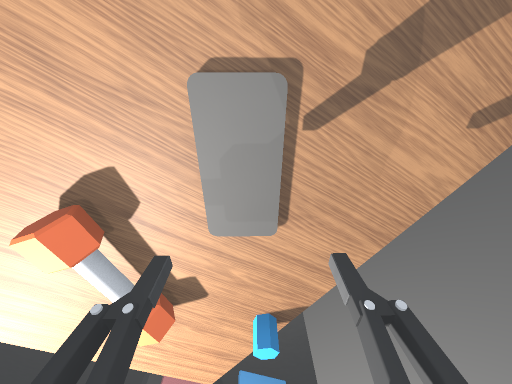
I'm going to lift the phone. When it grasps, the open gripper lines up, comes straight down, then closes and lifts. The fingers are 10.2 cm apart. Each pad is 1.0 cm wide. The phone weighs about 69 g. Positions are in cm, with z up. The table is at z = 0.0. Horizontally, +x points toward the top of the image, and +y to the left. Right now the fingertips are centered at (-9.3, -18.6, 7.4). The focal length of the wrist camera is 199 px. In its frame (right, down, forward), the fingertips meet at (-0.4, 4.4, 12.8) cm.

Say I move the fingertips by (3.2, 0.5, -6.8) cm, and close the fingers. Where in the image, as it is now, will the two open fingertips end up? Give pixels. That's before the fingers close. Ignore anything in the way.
(186, 172) and (305, 170)

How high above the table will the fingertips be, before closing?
0.6 cm

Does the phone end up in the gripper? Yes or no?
Yes

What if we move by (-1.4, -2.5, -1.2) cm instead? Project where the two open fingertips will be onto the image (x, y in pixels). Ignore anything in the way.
(216, 260) and (354, 258)

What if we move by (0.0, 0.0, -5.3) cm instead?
(193, 212) and (309, 210)
